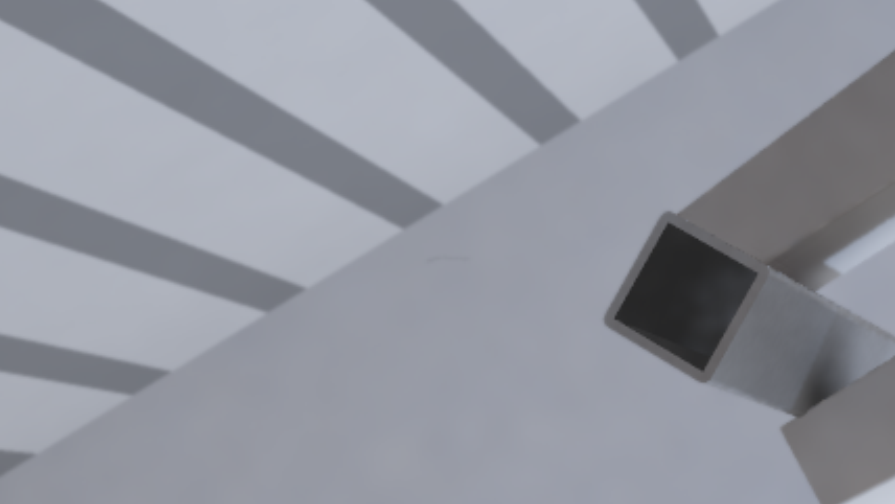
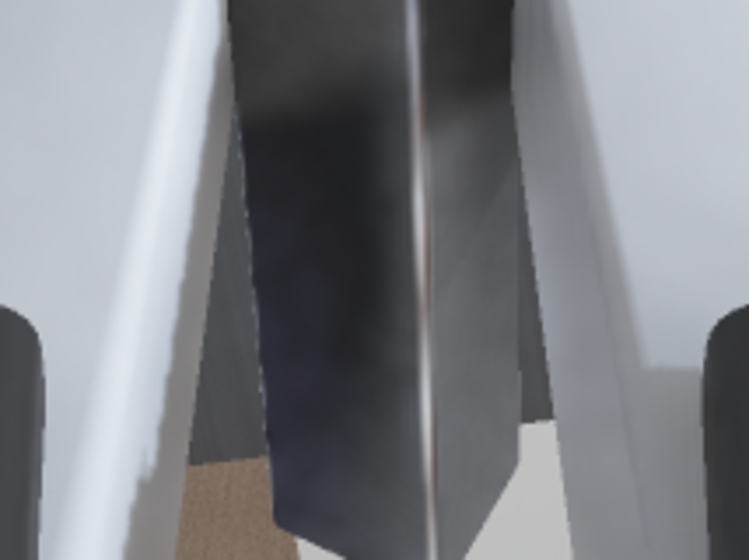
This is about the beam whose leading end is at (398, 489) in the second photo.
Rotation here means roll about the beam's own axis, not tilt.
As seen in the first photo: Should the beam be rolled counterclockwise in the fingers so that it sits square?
No
